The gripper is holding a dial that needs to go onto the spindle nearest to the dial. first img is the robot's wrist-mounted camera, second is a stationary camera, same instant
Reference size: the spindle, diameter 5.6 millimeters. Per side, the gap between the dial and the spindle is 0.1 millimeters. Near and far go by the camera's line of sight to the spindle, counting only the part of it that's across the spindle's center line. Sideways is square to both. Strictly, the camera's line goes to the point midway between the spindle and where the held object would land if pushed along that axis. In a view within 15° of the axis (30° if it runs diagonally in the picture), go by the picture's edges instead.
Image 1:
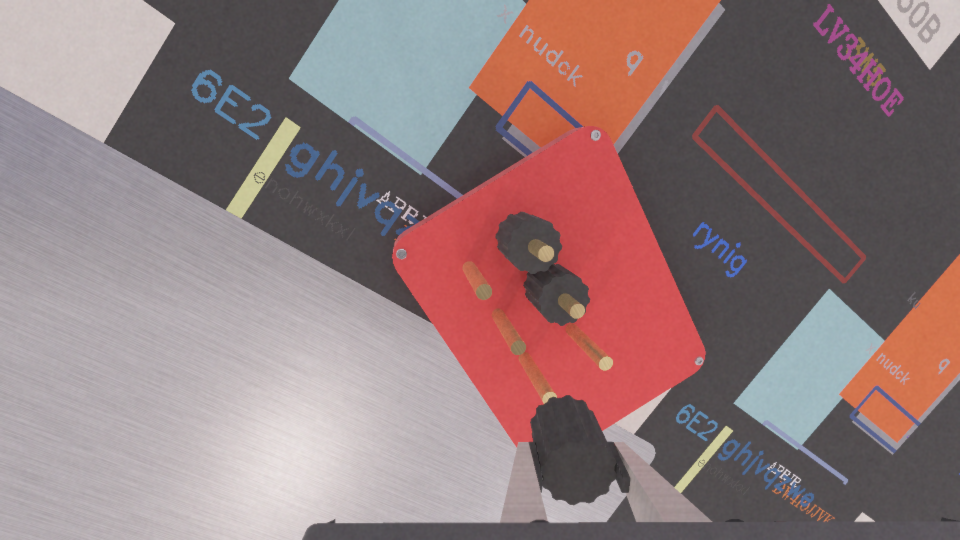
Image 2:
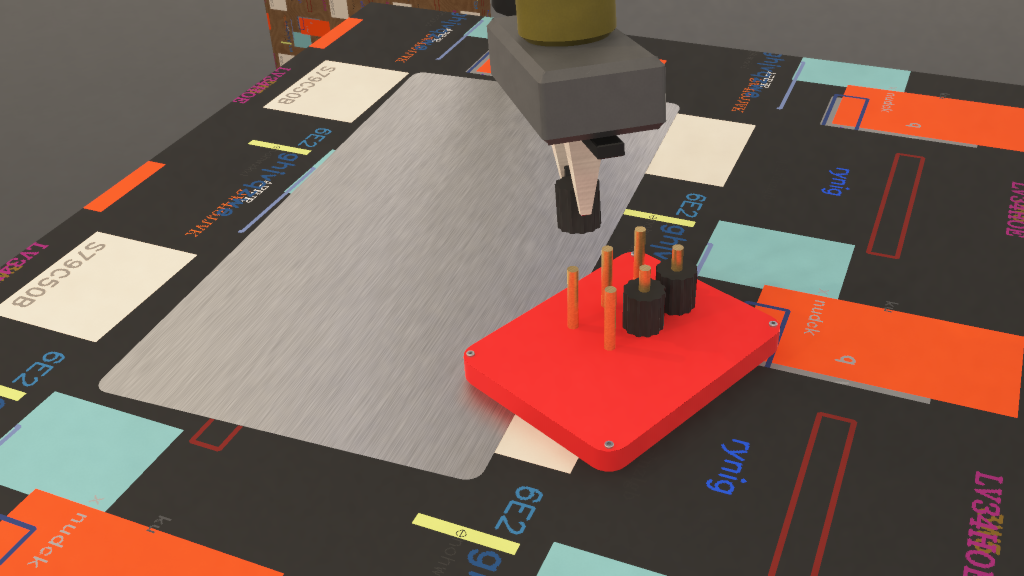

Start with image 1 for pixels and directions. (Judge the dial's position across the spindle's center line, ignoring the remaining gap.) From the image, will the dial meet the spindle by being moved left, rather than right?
No
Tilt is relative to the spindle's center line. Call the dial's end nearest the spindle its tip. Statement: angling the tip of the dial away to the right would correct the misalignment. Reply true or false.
false
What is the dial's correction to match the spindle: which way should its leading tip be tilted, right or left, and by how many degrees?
Left, 8 degrees
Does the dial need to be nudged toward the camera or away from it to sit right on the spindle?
Away from it
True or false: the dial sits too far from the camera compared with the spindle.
False
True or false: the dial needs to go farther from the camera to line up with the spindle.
True
